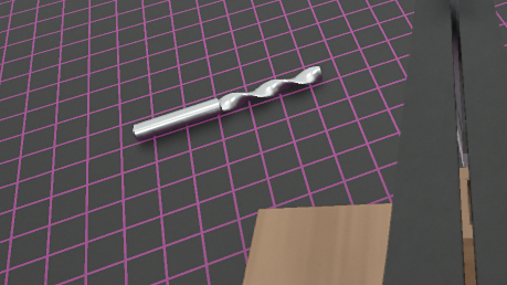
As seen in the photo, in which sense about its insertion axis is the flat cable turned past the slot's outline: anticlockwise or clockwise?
anticlockwise

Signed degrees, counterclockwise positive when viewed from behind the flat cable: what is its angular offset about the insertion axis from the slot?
+6.2

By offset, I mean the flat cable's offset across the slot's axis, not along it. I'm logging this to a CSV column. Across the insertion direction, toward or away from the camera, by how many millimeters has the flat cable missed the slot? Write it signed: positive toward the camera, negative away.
5

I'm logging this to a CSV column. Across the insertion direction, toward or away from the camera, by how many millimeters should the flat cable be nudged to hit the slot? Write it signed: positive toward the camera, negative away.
-5

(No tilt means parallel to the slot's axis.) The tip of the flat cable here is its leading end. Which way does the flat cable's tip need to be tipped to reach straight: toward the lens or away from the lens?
Away from the lens, by 4.0°.

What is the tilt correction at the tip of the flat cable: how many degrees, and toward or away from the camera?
4.0° away from the camera

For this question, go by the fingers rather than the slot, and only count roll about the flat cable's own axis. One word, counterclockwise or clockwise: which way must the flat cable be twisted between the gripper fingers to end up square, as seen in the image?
clockwise

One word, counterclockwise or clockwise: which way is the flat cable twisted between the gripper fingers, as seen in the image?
counterclockwise

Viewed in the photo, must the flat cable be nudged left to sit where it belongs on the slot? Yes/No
No

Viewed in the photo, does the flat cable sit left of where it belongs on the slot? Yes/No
Yes

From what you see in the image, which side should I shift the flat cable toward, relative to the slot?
The right
